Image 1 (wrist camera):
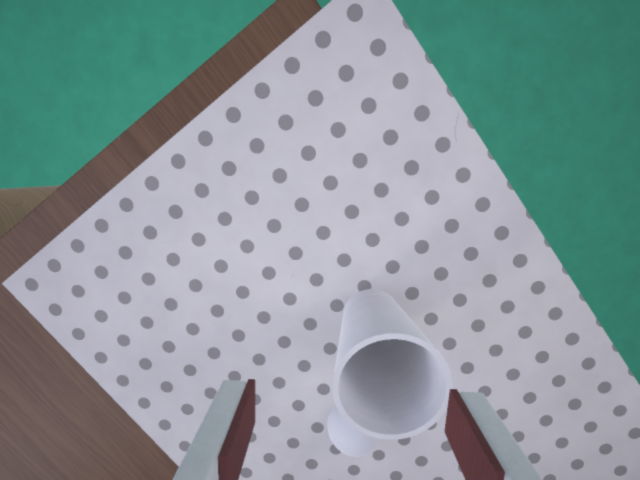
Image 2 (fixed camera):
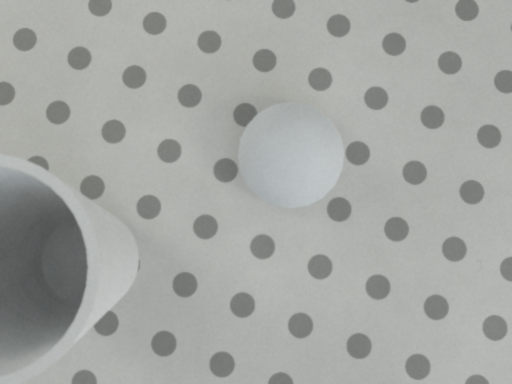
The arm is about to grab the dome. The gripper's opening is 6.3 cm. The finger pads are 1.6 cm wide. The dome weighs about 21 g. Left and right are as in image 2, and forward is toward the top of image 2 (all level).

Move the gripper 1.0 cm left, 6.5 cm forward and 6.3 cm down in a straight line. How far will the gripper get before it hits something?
All the way
